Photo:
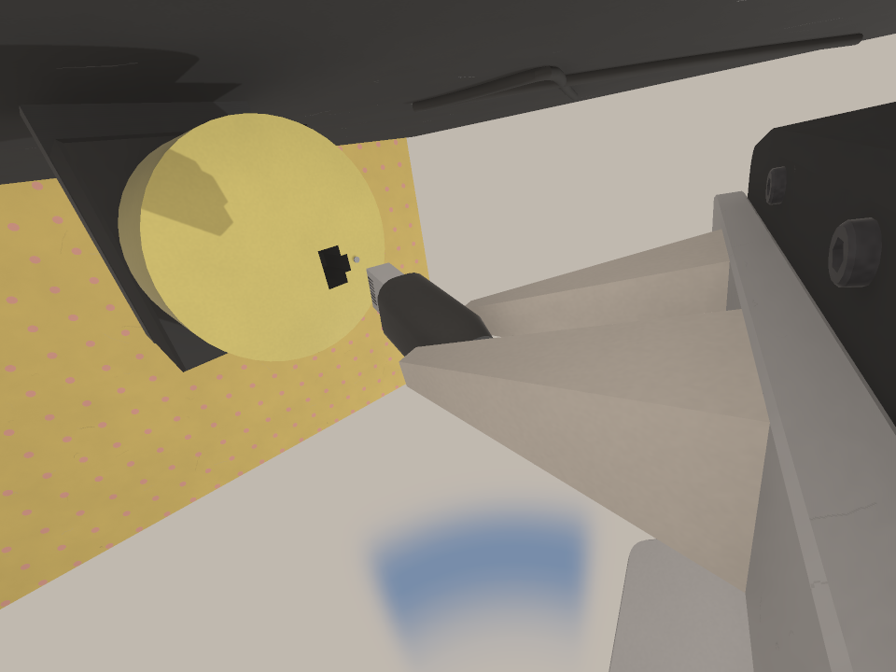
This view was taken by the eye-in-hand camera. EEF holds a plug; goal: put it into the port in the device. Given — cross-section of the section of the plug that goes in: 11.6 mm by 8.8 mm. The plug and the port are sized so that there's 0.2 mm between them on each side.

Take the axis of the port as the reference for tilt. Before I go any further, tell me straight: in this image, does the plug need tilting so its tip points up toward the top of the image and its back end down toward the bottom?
No
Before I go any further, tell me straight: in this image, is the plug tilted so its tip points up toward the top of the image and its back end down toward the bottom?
Yes
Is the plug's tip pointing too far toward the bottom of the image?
No
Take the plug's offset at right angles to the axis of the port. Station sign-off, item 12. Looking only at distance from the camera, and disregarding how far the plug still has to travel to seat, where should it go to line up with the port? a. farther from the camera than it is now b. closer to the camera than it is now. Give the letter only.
b
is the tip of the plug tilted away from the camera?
yes
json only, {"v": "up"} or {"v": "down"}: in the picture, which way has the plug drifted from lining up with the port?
{"v": "down"}
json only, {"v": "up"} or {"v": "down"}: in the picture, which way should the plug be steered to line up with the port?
{"v": "up"}
